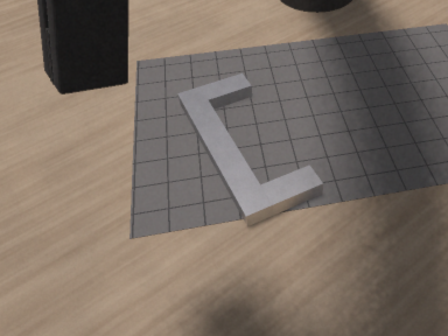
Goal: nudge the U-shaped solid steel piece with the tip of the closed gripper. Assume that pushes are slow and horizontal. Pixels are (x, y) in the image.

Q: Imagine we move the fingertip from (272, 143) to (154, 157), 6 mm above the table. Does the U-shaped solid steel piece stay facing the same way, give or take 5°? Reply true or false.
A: false
